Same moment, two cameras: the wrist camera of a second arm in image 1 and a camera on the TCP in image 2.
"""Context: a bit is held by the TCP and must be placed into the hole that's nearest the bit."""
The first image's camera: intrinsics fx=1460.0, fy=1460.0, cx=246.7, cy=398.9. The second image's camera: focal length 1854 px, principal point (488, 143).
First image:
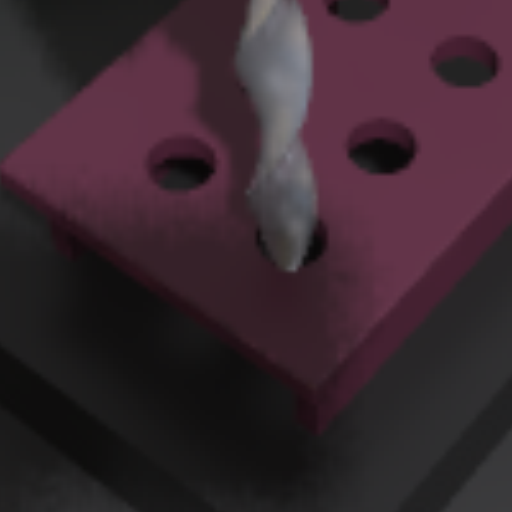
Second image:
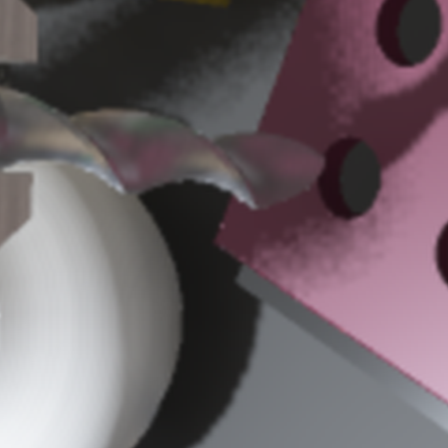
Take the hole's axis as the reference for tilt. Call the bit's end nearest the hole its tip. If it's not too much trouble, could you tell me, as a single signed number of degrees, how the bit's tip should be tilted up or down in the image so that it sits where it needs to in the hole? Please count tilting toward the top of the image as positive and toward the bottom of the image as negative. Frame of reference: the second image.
+4°
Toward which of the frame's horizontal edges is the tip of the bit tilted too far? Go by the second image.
Toward the bottom edge
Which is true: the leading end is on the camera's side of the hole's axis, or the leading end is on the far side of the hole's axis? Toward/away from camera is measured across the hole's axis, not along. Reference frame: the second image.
far side
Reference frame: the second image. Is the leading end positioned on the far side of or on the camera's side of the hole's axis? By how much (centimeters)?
far side, 0.35 cm
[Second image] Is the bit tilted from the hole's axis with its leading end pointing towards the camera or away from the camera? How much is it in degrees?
away, 5°
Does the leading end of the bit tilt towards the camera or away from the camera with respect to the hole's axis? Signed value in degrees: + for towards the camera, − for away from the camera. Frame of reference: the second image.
-5
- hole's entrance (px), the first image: (292, 237)
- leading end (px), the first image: (283, 247)
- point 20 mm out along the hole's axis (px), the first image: (293, 104)
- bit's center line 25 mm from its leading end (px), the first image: (271, 49)
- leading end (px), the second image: (296, 176)
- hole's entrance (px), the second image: (348, 178)
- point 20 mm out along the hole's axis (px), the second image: (189, 172)
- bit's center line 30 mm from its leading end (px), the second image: (58, 141)
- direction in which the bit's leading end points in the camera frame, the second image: [0.50, 0.10, 0.86]
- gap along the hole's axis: 0.30 cm
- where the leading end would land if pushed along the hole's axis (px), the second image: (318, 177)
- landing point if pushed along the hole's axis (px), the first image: (283, 265)
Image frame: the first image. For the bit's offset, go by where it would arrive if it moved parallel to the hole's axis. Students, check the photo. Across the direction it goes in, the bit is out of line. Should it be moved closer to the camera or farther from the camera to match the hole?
Farther
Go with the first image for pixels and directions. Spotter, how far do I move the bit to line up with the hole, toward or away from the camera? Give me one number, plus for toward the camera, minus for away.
-3.4 mm
